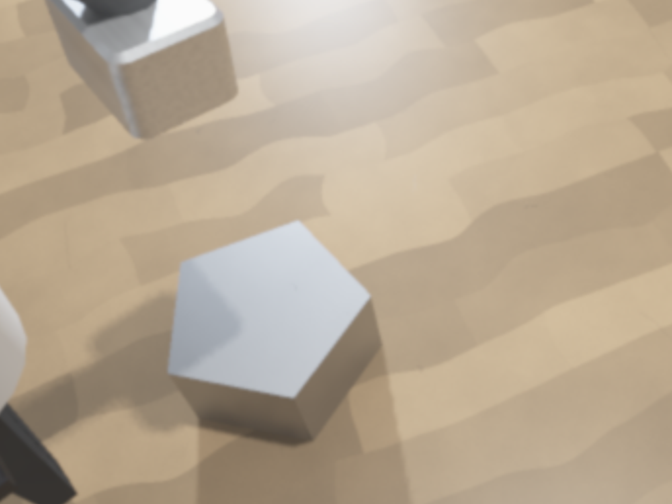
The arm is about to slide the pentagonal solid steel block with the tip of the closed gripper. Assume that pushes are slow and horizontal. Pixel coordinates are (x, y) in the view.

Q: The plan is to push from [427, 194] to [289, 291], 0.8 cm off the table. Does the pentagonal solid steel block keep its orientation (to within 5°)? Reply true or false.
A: false
